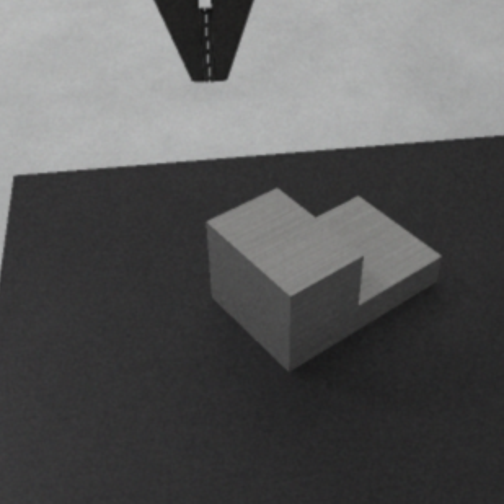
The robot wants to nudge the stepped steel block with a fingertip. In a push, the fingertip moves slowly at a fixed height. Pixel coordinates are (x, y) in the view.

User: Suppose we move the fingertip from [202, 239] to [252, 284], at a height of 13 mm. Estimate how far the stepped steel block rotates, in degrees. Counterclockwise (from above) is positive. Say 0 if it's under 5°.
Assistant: 21
